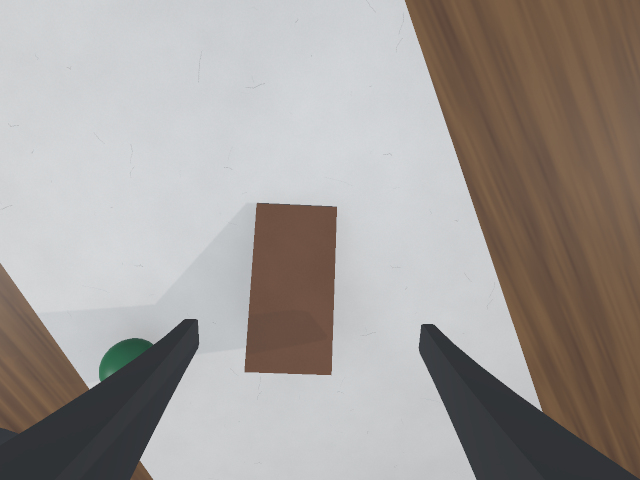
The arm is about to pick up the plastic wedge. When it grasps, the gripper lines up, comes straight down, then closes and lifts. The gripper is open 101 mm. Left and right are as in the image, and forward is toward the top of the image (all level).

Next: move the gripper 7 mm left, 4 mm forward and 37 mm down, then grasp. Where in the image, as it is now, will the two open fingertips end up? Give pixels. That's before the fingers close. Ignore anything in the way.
[207, 291] and [389, 296]

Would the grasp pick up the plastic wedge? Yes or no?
Yes

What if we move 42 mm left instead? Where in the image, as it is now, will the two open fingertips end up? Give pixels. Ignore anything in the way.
[105, 332] and [328, 337]

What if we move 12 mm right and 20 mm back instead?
[227, 371] and [441, 375]
